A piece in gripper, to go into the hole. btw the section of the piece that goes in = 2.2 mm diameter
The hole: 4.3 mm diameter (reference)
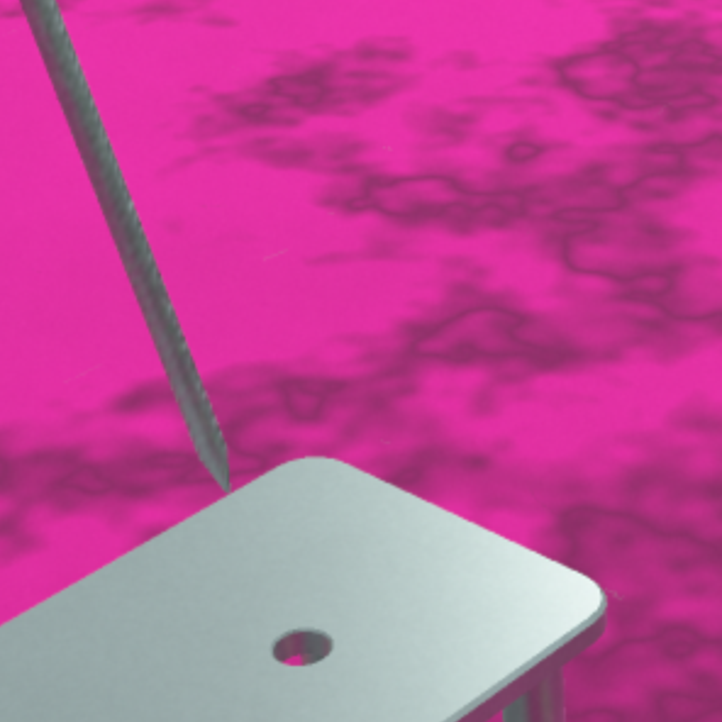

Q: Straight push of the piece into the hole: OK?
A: No. Tilt the piece's tail end 12 deg right and 8 deg to the near side, pivoting on its lower end. Shift the piece 3.7 mm right and 4.7 mm to the near side. Then slide it straight in.
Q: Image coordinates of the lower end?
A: (228, 492)
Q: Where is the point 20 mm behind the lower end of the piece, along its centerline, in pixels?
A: (130, 239)
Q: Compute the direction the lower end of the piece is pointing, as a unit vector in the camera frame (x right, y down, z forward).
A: [0.24, 0.83, 0.51]
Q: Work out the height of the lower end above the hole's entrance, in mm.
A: 11.3
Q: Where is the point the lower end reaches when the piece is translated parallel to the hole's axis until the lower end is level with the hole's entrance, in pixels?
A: (246, 617)
